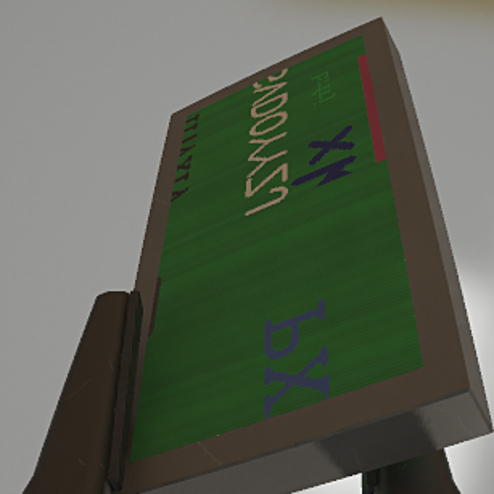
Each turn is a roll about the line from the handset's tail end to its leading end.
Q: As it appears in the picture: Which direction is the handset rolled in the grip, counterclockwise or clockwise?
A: Counterclockwise
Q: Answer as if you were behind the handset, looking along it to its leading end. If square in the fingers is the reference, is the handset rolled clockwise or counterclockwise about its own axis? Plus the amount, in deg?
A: Counterclockwise, 30°
